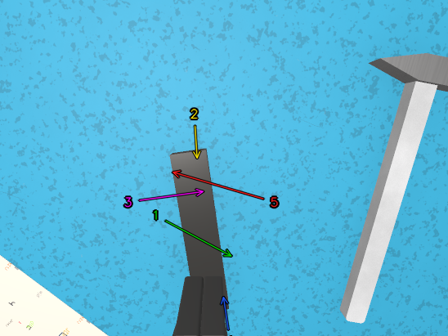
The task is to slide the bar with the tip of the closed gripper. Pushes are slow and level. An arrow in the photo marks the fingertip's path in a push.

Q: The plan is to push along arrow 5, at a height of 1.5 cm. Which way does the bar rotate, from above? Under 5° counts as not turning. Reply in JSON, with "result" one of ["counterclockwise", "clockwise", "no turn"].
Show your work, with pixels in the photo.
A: The push goes from (263, 198) to (173, 172).
In the photo, it goes mostly left.
The center of mass is at (201, 232).
The push's line passes above the center of mass.
Pushing left, above the center of mass, turns it counterclockwise.
Answer: {"result": "counterclockwise"}
